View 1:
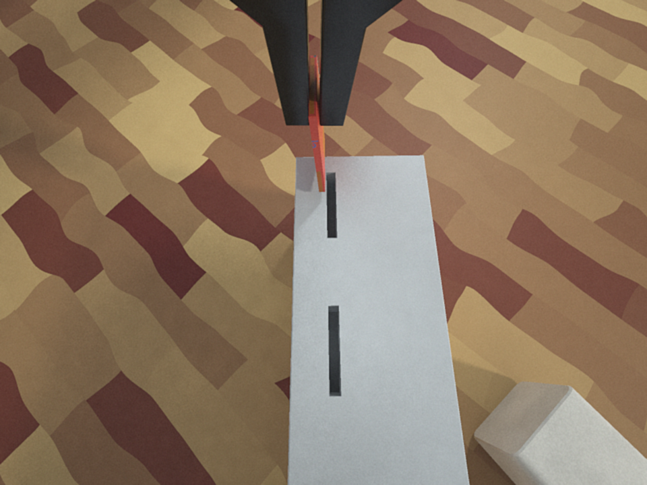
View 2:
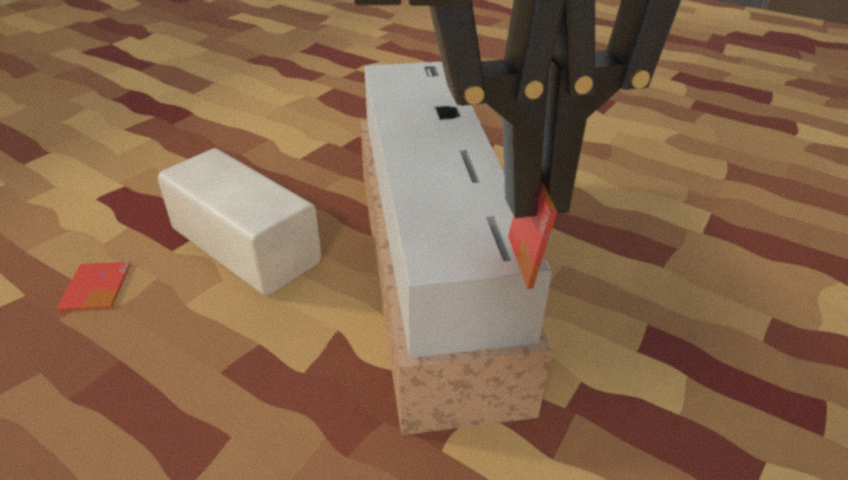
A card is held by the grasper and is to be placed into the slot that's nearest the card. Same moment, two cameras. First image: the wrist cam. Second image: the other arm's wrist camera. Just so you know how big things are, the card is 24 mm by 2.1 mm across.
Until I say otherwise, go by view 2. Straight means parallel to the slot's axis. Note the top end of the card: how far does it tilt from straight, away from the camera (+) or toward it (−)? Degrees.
-4.2°
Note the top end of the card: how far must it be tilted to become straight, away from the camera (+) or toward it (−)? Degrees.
4.2°
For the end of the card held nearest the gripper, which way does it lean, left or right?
right
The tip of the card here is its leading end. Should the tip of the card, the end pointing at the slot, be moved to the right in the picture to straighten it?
Yes
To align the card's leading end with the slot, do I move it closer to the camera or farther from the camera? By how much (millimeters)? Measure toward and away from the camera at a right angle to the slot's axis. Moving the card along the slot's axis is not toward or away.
Farther, 13 mm
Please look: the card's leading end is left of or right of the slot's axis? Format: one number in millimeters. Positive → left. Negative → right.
-8
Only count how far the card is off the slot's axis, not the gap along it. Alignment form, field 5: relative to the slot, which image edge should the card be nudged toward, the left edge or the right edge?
Left edge
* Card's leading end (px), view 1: (322, 164)
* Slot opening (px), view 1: (331, 203)
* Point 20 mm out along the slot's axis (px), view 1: (332, 170)
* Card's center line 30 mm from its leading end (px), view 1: (313, 90)
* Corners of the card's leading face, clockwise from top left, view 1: (319, 139), (324, 138), (325, 192), (319, 192)
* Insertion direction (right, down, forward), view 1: [0.01, 0.34, 0.94]
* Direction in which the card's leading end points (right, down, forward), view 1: [0.07, 0.43, 0.90]
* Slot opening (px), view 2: (498, 237)
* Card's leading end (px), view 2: (520, 261)
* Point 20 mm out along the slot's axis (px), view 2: (504, 189)
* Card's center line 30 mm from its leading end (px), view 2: (539, 189)
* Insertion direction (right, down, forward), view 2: [-0.01, 0.78, 0.62]
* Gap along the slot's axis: 1 mm
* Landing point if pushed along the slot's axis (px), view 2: (519, 265)
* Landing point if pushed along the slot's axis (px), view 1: (322, 166)
